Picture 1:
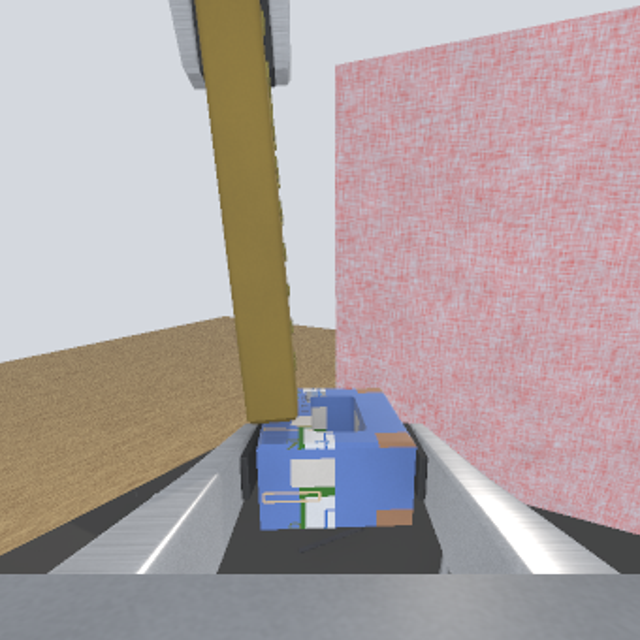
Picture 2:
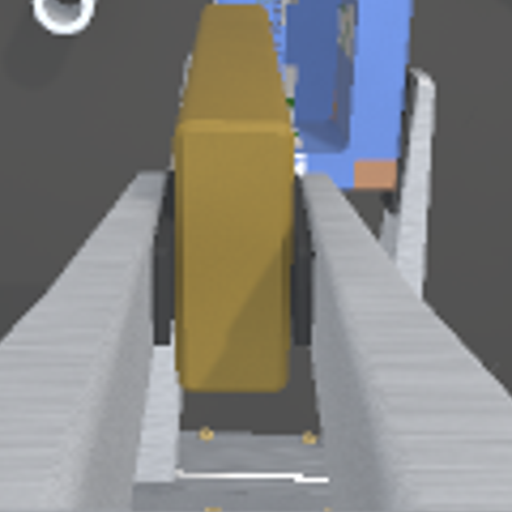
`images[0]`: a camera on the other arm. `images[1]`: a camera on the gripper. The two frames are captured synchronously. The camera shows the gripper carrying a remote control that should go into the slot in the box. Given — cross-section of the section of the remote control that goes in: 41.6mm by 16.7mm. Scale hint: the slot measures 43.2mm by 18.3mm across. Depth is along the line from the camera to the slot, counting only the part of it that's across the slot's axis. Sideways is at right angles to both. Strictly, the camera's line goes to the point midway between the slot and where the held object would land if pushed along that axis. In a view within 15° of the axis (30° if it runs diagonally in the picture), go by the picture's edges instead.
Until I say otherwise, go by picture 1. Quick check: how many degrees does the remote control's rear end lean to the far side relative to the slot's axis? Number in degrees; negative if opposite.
5

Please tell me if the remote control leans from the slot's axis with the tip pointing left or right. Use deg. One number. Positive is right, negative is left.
4

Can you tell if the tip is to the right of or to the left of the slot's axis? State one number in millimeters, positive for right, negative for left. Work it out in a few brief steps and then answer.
Tip at (275, 409), slot at (335, 411)
Gap along the axis ≈ 2.1 mm
Pushed straight in, it lands at (275, 414)
Its miss has a component of 60.1 px left
Scale that way ≈ 2.73 px/mm
Offset = 60.1 / 2.73 = 22.0 mm
Answer: -22.0

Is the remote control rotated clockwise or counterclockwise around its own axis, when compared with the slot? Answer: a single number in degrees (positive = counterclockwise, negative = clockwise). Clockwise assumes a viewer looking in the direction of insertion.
1
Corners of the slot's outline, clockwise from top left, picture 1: (309, 396), (353, 395), (367, 431), (312, 432)
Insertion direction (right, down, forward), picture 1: [0.00, 0.94, 0.33]
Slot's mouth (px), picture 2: (318, 75)
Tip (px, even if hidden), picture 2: (234, 85)
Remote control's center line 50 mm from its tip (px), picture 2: (234, 131)
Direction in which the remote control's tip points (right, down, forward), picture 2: [-0.01, -0.31, 0.95]
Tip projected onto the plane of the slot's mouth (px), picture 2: (233, 83)

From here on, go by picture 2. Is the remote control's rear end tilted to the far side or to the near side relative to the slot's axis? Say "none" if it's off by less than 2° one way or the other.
Near side

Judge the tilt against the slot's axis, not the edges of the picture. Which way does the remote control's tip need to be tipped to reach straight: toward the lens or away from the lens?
Toward the lens, by 6°.
